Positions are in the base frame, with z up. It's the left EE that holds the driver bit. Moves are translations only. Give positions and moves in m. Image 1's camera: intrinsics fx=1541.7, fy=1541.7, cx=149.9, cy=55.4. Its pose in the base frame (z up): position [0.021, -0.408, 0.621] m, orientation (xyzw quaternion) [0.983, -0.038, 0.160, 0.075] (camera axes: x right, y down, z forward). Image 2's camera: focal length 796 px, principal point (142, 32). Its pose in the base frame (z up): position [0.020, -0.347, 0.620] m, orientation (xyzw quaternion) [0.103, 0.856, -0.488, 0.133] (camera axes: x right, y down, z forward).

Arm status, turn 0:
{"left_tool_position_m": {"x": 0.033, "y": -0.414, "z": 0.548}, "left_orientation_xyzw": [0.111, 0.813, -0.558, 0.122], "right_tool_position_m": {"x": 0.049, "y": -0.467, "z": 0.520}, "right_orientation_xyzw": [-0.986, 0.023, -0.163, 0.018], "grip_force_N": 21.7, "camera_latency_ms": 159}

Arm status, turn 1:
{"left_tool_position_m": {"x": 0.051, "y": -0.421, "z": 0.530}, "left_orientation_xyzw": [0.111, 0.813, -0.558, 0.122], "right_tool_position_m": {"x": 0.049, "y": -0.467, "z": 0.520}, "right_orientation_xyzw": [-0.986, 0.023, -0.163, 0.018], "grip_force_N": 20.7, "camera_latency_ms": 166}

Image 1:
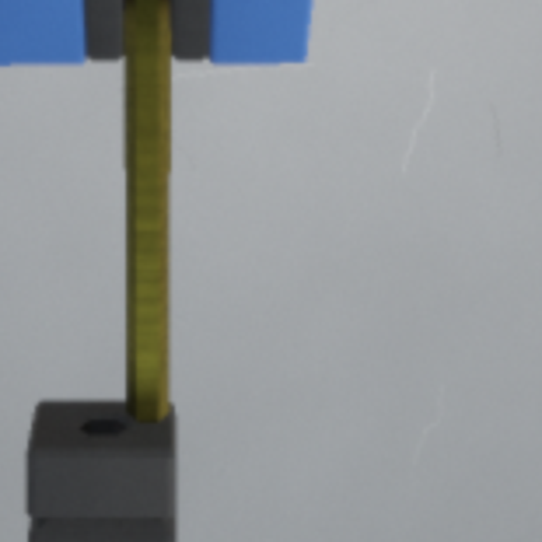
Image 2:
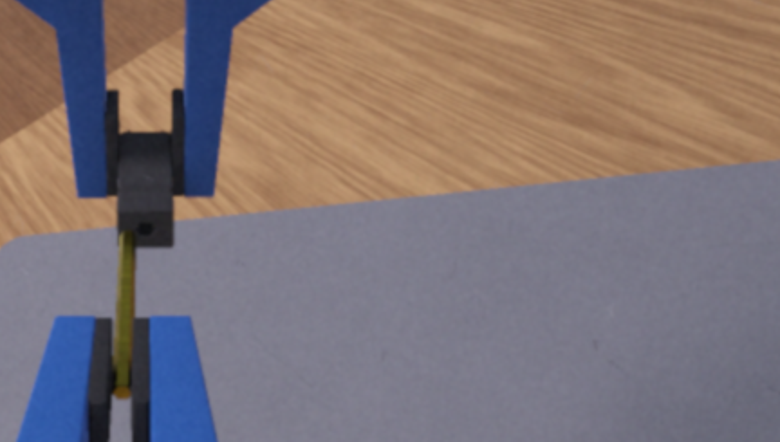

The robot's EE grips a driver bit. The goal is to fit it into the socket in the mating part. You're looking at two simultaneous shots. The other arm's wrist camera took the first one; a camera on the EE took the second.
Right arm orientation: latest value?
[-0.986, 0.023, -0.163, 0.018]

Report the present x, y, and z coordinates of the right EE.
{"x": 0.049, "y": -0.467, "z": 0.520}

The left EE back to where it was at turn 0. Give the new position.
{"x": 0.033, "y": -0.414, "z": 0.548}
